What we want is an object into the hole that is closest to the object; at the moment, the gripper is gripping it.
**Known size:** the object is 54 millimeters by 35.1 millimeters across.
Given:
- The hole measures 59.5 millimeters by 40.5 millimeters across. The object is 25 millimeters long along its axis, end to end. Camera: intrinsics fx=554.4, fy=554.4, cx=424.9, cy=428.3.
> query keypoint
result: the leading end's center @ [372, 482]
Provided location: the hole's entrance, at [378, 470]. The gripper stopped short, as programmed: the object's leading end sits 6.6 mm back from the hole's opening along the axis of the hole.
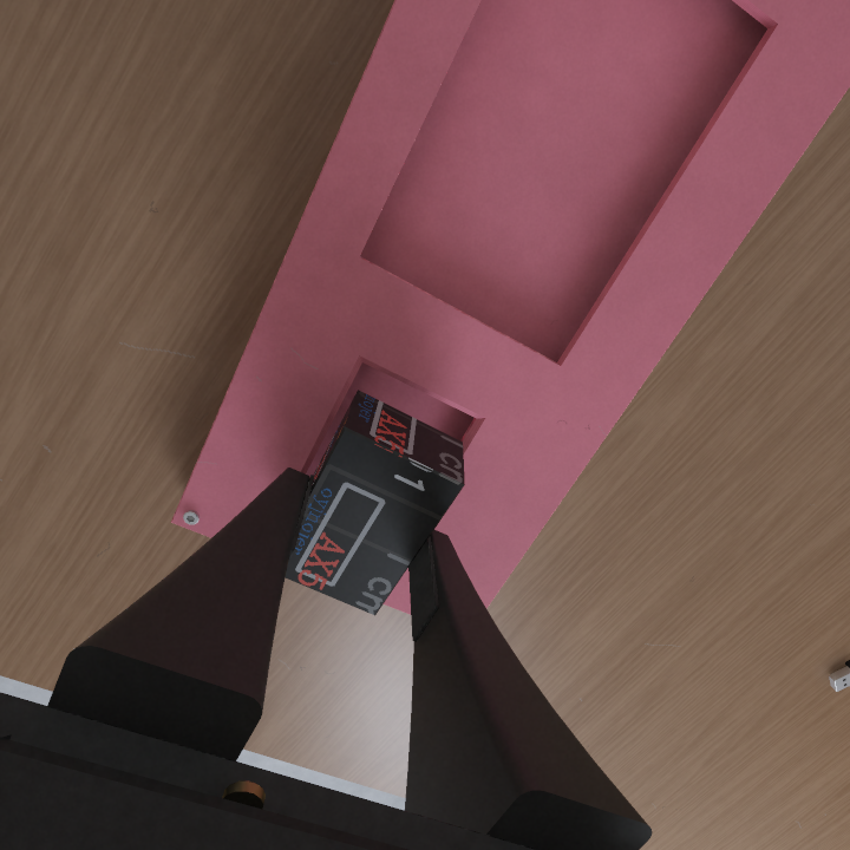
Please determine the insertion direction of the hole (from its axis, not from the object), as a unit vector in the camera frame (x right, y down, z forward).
[-0.06, -0.38, 0.92]

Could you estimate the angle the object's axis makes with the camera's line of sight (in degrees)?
33

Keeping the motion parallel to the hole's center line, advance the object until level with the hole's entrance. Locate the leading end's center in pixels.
[372, 473]

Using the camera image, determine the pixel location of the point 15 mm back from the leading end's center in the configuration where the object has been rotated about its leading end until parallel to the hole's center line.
[370, 506]

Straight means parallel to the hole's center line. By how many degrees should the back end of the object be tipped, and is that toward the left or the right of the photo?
5°, toward the right.

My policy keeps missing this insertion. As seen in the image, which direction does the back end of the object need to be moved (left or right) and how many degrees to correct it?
Right, 5 degrees

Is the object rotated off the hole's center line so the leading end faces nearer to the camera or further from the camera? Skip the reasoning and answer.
nearer

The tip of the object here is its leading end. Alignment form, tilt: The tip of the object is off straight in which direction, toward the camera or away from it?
The tip is off straight by 5° toward the camera.

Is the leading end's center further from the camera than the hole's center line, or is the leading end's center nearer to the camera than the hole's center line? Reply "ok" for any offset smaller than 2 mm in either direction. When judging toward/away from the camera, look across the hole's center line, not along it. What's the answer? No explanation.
ok

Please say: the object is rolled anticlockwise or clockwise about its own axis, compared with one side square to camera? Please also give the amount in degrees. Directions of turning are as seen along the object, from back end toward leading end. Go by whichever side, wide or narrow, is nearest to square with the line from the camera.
15° clockwise

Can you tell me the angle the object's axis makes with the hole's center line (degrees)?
7
